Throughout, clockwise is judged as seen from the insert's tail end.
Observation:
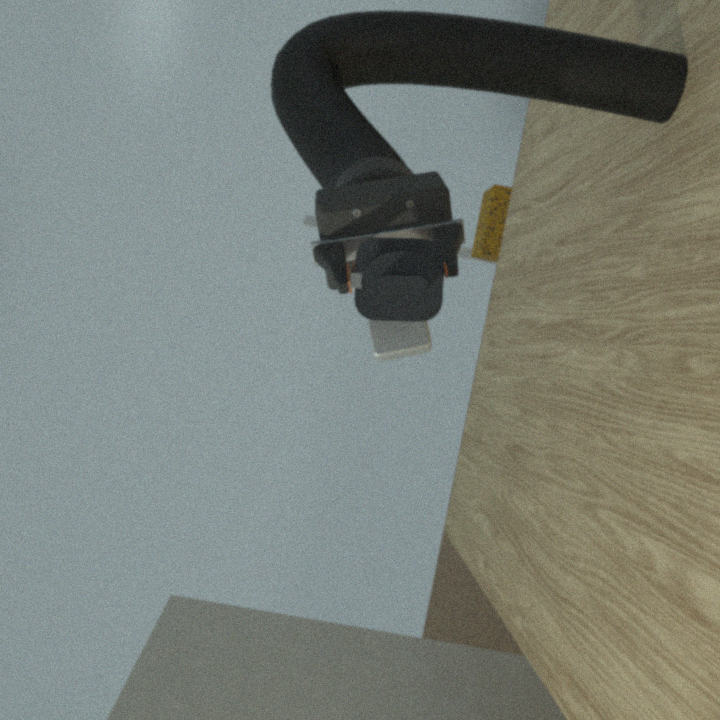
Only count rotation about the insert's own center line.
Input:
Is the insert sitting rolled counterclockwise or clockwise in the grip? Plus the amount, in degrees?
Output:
counterclockwise, 10°
